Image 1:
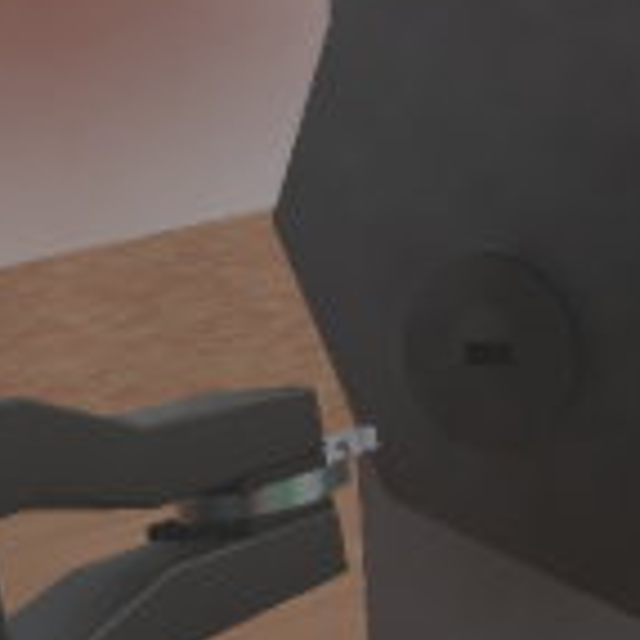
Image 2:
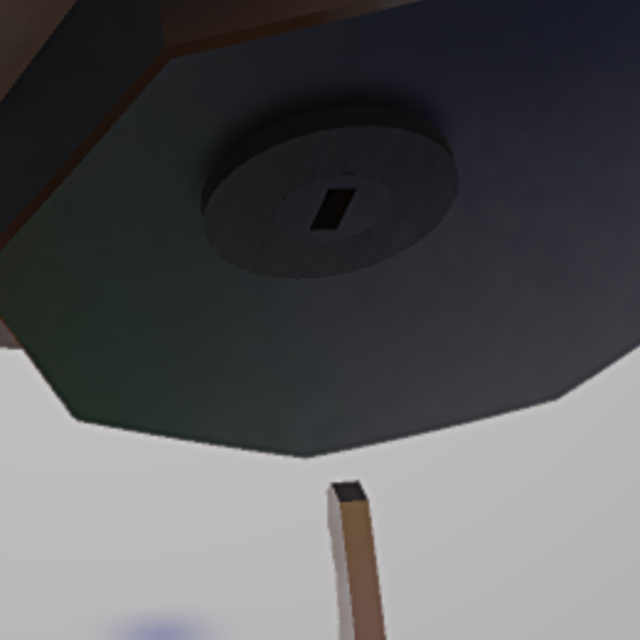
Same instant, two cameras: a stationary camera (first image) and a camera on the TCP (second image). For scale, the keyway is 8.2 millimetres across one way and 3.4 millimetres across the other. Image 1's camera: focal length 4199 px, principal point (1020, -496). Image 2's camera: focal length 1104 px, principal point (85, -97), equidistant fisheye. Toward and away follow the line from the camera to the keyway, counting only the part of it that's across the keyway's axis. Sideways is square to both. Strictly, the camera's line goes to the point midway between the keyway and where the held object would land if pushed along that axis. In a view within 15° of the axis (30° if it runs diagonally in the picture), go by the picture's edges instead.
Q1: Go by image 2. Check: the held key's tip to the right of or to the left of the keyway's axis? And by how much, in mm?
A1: Left, 4.3 mm
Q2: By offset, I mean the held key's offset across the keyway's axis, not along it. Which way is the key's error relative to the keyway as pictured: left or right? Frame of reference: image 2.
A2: Left
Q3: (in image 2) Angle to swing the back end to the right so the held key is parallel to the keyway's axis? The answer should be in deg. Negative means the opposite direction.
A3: 2
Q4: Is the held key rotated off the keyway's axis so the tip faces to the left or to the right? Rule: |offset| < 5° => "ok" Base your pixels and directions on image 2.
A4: ok
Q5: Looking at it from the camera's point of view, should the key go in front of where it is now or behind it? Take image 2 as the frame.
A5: behind
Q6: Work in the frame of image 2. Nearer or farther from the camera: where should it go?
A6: farther
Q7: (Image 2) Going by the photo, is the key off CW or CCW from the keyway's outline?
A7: It's off 7° CCW.
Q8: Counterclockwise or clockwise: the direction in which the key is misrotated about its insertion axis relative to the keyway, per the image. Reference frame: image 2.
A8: counterclockwise
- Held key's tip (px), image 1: (369, 434)
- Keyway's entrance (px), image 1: (488, 354)
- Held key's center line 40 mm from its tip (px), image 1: (229, 502)
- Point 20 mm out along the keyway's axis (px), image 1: (423, 379)
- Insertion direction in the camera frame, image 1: [0.37, 0.00, 0.93]
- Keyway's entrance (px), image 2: (332, 209)
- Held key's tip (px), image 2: (342, 485)
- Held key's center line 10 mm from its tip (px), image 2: (354, 582)
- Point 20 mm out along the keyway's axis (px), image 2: (364, 361)
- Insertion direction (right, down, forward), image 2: [-0.03, -0.63, 0.78]
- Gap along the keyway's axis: 34.5 mm
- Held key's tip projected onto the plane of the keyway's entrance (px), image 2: (293, 202)
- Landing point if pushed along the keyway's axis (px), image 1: (483, 387)
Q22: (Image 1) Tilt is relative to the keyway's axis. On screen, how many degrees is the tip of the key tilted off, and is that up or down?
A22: 2°, up
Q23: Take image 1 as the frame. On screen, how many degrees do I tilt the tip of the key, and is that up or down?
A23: 2°, down
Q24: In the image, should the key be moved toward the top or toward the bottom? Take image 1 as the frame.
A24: Top
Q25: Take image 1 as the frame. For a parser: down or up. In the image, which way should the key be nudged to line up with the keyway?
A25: up
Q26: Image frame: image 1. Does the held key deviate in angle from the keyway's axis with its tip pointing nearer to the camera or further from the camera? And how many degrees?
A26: Further, 1°
